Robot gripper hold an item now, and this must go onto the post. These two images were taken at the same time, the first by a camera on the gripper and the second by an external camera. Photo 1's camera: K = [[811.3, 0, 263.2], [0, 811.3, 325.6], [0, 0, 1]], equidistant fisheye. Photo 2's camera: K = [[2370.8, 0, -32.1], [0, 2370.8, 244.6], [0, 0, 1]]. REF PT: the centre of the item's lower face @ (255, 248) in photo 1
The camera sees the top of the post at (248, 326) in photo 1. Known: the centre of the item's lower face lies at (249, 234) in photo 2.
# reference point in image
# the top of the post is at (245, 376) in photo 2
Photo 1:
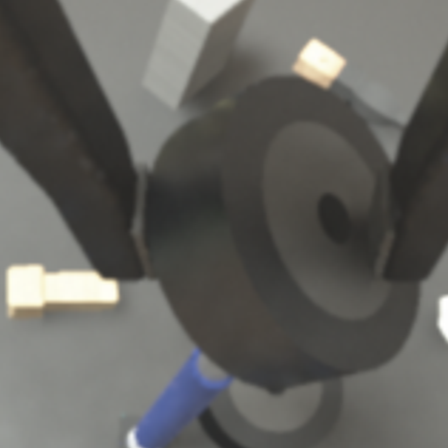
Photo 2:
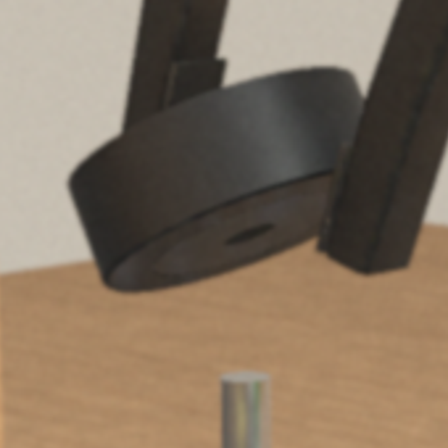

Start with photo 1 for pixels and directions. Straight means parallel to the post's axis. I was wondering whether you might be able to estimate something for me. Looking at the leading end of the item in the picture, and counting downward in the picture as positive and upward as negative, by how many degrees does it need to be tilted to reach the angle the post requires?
+1.7°
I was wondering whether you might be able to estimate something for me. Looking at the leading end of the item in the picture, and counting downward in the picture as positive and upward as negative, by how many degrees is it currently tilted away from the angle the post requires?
-1.7°
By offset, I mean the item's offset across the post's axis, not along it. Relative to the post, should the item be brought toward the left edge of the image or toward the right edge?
It should be brought toward the right edge.
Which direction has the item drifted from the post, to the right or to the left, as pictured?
It has drifted to the left.
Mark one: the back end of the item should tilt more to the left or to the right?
left
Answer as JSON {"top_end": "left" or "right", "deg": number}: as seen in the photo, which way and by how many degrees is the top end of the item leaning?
{"top_end": "right", "deg": 28.1}
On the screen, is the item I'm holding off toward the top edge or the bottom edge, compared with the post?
top
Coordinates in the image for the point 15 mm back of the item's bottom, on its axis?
(315, 225)
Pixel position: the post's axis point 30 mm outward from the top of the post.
(295, 274)
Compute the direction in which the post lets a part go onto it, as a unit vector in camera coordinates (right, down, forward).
[-0.31, 0.33, 0.89]
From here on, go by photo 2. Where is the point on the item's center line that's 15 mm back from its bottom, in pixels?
(220, 157)
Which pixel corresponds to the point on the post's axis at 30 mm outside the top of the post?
(240, 213)
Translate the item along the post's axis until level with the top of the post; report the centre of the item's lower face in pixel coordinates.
(253, 386)
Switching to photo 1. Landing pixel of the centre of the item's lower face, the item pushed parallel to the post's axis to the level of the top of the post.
(218, 299)
